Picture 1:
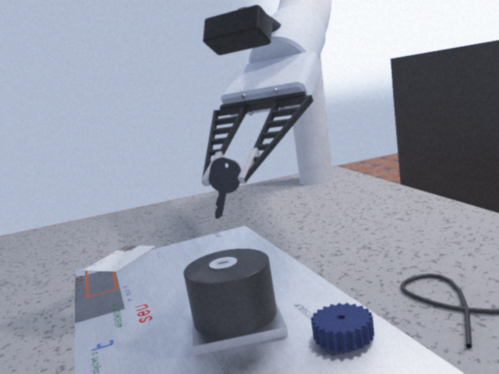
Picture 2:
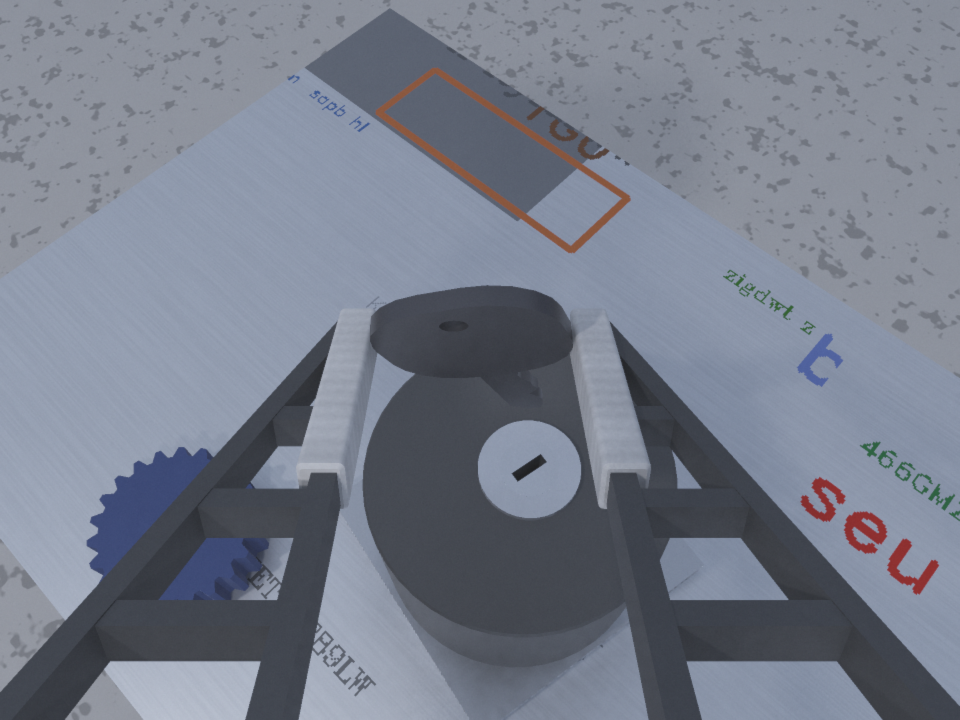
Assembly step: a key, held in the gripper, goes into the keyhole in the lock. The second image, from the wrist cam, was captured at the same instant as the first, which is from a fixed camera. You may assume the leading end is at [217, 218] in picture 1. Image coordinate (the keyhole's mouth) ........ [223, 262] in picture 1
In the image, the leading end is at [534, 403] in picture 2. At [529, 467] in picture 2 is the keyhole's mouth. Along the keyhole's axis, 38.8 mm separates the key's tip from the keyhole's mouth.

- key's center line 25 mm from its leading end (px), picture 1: [222, 189]
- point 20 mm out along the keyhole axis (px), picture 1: [219, 240]
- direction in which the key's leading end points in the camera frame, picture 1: [-0.18, 0.96, 0.23]
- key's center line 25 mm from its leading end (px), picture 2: [496, 362]
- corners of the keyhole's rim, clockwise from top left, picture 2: [511, 473], [540, 453], [547, 462], [517, 481]
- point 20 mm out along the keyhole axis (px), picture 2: [533, 433]
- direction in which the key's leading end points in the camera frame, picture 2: [0.31, 0.31, 0.90]
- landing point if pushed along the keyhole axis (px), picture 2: [526, 474]
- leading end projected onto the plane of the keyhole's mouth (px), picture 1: [224, 261]
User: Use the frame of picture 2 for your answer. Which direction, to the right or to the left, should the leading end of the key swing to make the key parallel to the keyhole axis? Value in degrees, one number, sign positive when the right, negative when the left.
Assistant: -16
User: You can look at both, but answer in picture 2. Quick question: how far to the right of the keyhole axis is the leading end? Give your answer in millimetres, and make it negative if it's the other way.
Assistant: -0.5
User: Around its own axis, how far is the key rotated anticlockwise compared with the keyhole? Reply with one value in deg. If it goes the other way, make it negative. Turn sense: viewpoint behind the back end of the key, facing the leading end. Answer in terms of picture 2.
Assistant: -34
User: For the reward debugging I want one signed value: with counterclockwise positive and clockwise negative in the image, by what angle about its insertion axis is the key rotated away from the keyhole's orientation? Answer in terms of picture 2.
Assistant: -34°
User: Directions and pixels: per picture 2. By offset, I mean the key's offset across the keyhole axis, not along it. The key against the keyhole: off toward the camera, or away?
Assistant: toward the camera
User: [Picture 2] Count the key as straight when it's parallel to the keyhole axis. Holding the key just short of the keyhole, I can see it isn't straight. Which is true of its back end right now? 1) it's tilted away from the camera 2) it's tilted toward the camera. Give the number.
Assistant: 2
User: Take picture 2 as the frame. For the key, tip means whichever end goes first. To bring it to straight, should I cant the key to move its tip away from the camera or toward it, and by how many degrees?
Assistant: Tip toward the camera, 12°
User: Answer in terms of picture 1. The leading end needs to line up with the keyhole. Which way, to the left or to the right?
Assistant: left
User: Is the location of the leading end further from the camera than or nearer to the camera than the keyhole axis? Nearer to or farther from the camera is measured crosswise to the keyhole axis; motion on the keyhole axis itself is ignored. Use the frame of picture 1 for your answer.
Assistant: further
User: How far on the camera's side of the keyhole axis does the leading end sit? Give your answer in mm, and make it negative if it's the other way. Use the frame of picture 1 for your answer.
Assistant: -1.0
